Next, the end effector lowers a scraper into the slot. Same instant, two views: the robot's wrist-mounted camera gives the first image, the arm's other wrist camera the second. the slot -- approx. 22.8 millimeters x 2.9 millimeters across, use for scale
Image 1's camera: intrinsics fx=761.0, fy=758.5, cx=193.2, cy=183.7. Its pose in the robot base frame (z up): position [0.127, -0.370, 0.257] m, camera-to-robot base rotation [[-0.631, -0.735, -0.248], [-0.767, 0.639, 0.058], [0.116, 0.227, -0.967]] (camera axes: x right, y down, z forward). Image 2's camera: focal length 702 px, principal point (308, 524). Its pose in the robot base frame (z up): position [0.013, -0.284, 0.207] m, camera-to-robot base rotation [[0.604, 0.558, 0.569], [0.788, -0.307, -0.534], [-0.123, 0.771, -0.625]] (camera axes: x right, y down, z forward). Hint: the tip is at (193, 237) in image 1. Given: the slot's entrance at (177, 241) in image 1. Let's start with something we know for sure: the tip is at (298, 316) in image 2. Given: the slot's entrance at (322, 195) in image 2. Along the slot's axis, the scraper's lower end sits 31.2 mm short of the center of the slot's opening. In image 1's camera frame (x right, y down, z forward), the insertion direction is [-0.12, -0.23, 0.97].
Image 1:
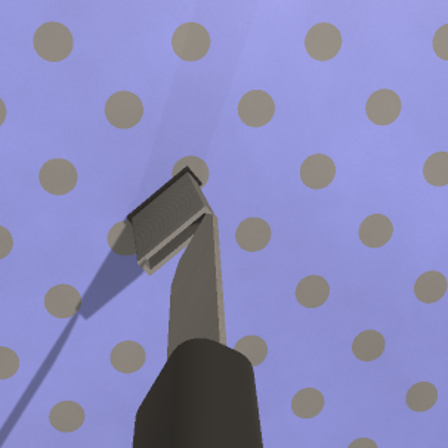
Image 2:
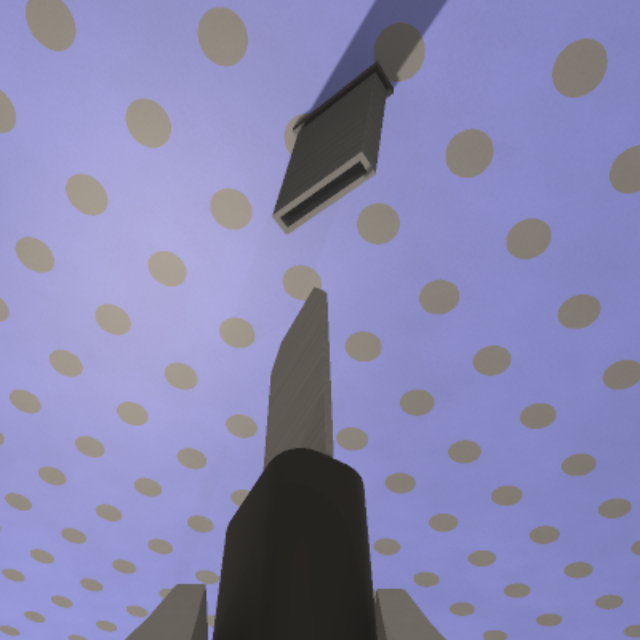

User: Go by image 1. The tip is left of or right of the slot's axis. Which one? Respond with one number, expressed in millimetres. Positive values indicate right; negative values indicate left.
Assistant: 4.4
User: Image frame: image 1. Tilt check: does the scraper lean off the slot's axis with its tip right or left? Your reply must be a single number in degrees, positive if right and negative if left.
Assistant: 9
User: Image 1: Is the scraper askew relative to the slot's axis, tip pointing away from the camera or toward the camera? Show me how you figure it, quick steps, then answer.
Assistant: Tip at (193, 237)
50 mm back along its center line: (193, 356)
If it were straight, that would be at (226, 319)
The difference has a component of 26.0 px away from the camera
At about 5.05 px/mm, that's 26.0 / 5.05 = 5.1 mm
Its rear end leans asin(5.1 / 50) = 6° that way, so its tip points toward the camera
So: Toward
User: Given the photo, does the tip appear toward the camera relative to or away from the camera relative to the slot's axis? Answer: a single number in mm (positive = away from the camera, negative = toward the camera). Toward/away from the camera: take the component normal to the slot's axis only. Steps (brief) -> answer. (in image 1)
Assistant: Image 1: tip at (193, 237), slot at (177, 241)
Image 2: tip at (298, 316), slot at (322, 195)
Let g be the gap along the axis, d the offset away from image 1's camera, and s the offset to the right in image 1
s ≈ 4.4 mm
In image 1 it looks 0.3 mm out along the axis: 0.31 g + 0.95 d - 0.03 s = 0.3
In image 2 it looks 23.6 mm out along the axis: 0.45 g - 0.79 d + 0.43 s = 23.6
Solving: g = 31.2 mm, d = -9.7 mm
So: -9.7
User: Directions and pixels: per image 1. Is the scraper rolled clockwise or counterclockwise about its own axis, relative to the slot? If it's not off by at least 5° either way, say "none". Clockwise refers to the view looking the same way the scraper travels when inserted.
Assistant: Counterclockwise
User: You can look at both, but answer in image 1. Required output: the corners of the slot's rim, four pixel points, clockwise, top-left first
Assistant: (143, 262), (204, 212), (211, 219), (150, 270)
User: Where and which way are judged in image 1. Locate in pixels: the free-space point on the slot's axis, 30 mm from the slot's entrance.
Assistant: (188, 277)
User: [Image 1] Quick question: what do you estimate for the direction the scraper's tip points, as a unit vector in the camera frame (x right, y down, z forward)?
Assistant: [0.00, -0.37, 0.93]
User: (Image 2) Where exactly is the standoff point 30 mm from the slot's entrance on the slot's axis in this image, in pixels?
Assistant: (305, 267)
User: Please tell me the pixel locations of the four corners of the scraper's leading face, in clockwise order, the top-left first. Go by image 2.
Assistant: (314, 286), (316, 288), (283, 344), (280, 343)
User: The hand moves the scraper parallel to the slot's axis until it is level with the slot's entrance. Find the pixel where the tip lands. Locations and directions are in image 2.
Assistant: (315, 239)
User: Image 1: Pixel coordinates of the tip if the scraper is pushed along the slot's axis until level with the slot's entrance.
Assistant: (181, 205)
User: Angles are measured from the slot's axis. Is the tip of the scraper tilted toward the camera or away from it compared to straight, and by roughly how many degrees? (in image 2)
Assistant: Away from the camera, 9°
